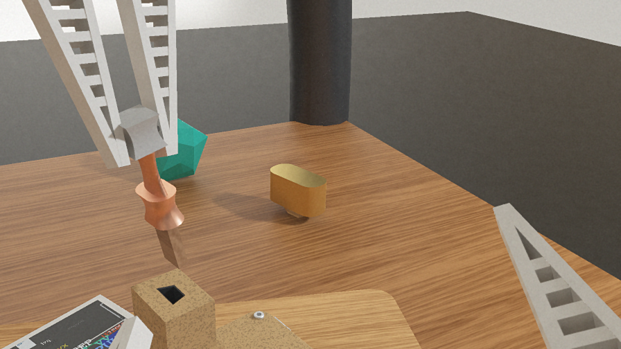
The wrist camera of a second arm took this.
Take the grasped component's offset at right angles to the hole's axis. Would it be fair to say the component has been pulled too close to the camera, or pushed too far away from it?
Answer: pushed

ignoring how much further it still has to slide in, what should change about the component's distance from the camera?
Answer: make it closer

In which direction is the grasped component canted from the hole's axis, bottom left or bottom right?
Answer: Right

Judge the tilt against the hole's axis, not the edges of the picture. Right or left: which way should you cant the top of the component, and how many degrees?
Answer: Right, 10.1 degrees

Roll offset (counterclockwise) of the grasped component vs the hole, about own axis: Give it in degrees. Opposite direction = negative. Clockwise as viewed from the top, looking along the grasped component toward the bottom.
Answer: 1.7

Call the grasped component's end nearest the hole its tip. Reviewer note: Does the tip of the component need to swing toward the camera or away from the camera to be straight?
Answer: The tip needs to swing 4.8° toward the camera.

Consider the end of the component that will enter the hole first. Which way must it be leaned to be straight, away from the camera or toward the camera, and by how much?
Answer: Toward the camera, 4.8°

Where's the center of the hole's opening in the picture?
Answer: (172, 293)

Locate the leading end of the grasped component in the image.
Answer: (177, 260)

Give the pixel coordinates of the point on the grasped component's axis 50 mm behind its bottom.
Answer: (138, 134)

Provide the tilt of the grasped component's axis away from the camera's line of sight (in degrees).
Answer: 52.7°

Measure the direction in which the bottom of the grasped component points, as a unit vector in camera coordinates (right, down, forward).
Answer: [0.12, 0.84, 0.53]

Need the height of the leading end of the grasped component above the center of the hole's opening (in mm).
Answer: 10.0 mm

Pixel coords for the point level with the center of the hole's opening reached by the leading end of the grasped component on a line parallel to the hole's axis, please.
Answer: (179, 284)
